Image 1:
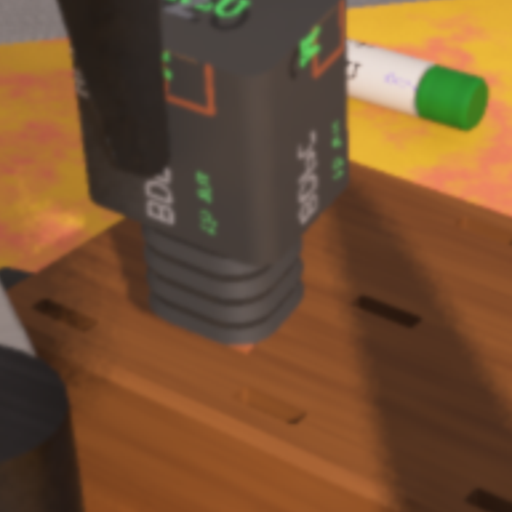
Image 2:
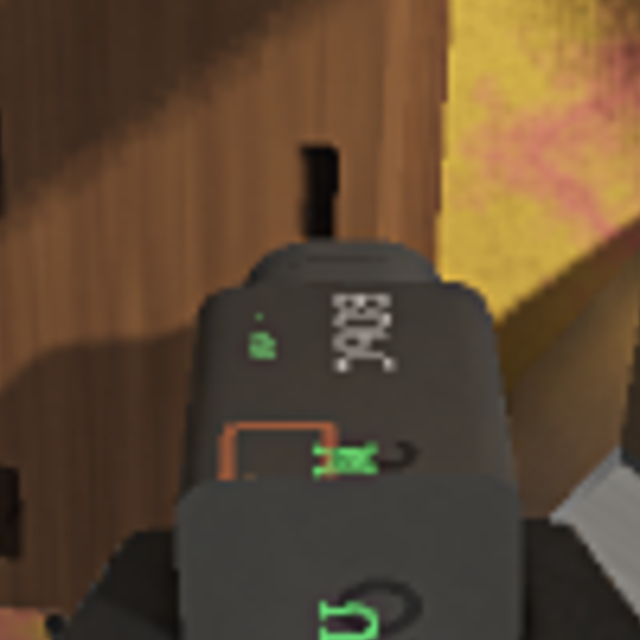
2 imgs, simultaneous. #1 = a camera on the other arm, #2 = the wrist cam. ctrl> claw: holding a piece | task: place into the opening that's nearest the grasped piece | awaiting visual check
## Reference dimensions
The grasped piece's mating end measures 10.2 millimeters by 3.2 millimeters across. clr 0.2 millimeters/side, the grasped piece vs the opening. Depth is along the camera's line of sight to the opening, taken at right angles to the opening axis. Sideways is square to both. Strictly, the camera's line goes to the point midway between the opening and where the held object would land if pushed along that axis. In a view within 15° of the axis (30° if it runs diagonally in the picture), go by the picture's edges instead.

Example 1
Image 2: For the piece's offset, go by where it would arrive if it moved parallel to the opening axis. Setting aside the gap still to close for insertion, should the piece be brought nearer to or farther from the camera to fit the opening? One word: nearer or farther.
nearer
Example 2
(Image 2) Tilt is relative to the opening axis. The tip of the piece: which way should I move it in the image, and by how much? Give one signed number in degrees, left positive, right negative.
-9°
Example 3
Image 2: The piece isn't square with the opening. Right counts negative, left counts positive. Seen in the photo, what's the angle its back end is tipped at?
-9°
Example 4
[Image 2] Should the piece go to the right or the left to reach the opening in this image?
The left
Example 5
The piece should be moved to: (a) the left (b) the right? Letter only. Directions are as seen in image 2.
a
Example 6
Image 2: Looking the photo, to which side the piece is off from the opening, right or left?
Right
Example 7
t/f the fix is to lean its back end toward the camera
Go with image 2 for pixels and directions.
false
